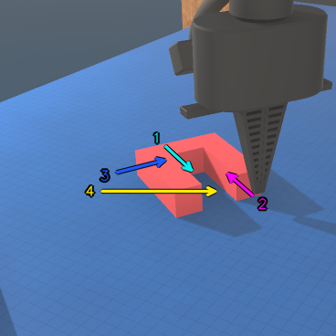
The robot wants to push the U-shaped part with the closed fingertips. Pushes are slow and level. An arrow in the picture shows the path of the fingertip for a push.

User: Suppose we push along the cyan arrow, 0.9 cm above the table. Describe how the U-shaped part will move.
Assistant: It slides along with almost no turn.
